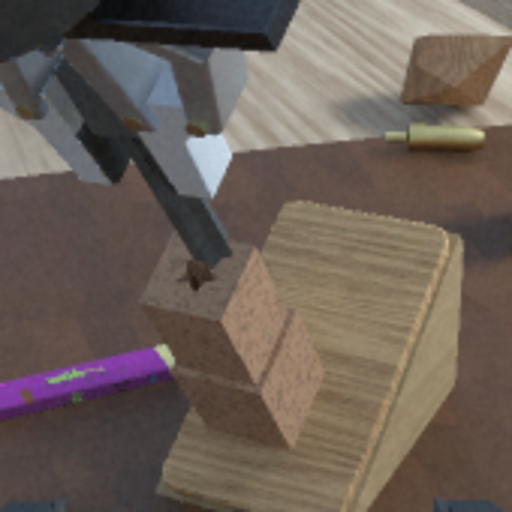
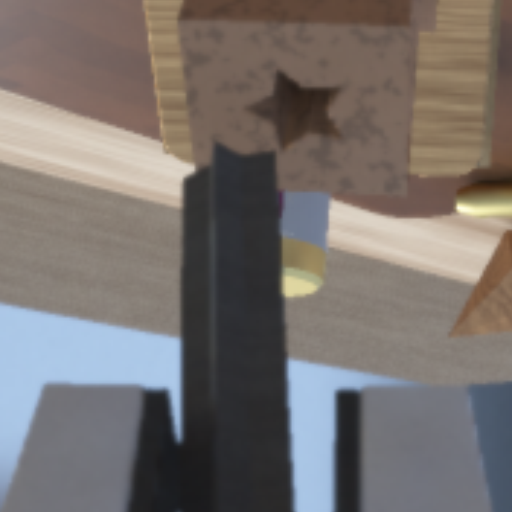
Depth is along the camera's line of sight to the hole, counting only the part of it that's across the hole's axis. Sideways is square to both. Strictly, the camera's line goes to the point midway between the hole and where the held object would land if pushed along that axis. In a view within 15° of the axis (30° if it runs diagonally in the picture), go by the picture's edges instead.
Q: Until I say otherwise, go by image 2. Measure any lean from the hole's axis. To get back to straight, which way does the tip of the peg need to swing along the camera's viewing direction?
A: Away from the camera
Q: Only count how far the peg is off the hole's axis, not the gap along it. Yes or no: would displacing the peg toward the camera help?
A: Yes
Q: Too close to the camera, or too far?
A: Too far.
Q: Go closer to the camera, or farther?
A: Closer.
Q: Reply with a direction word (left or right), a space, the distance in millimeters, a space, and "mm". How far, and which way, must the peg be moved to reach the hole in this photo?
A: right 5.0 mm
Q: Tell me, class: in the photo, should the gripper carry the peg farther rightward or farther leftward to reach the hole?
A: It should carry it farther rightward.
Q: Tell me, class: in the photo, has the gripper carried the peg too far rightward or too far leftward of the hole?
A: It has carried it too far leftward.
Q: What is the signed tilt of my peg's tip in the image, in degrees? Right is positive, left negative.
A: -9°
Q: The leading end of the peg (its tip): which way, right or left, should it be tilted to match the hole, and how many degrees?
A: Right, 9°
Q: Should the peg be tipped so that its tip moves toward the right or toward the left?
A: Its tip should move toward the right.
